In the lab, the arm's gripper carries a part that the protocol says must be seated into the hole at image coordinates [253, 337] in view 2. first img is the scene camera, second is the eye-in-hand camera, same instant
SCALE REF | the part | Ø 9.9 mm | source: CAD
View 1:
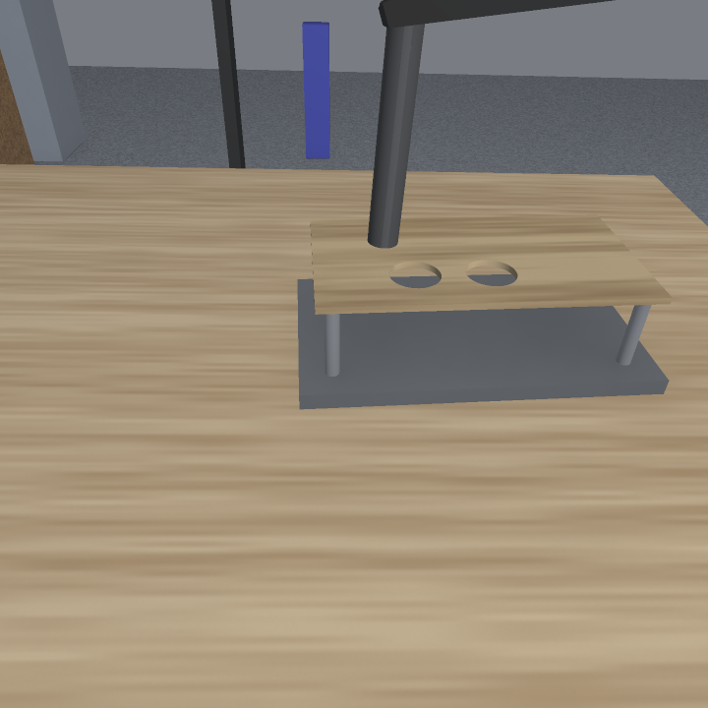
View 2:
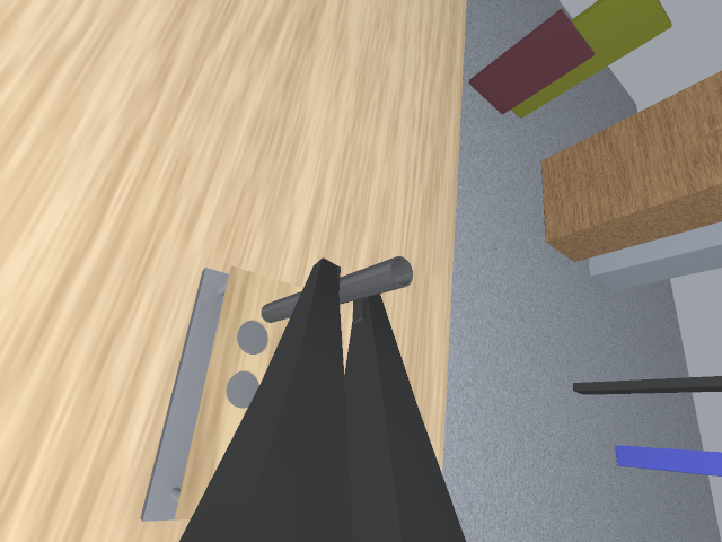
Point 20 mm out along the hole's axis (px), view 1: (420, 219)
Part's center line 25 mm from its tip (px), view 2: (293, 305)

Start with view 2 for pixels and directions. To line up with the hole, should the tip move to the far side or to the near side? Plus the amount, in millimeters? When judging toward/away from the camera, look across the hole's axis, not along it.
8 mm to the near side

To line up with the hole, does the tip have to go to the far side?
No
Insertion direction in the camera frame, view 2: [-0.61, 0.25, 0.75]

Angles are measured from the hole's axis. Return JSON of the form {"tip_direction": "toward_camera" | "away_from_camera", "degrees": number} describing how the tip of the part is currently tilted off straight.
{"tip_direction": "away_from_camera", "degrees": 2}

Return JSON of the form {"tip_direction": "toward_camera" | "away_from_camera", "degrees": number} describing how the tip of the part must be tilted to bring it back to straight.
{"tip_direction": "toward_camera", "degrees": 2}

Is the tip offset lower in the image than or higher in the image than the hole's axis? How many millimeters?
9 mm higher

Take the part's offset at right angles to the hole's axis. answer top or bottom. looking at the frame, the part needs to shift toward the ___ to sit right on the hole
bottom
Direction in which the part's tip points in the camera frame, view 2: [-0.61, 0.20, 0.77]
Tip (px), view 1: (382, 241)
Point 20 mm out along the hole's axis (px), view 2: (270, 331)
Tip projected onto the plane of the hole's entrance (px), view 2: (261, 316)
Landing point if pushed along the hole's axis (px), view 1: (381, 272)
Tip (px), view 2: (270, 313)
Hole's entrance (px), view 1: (415, 274)
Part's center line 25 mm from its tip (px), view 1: (390, 165)

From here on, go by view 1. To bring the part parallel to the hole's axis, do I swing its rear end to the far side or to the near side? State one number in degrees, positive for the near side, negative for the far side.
0
